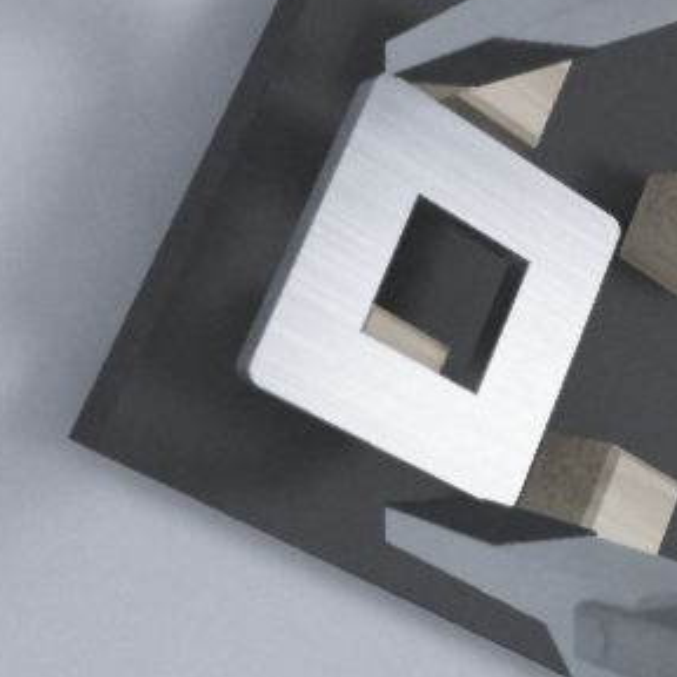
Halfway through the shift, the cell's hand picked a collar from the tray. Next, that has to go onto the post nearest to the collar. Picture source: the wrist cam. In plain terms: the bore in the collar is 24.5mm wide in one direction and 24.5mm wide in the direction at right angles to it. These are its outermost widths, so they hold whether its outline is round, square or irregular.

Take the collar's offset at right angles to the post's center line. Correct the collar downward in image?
Yes
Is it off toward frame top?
Yes
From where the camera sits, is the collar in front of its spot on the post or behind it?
behind
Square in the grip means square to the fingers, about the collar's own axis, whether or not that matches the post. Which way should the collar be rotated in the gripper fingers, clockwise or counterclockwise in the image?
Counterclockwise
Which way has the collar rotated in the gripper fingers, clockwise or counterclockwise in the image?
Clockwise
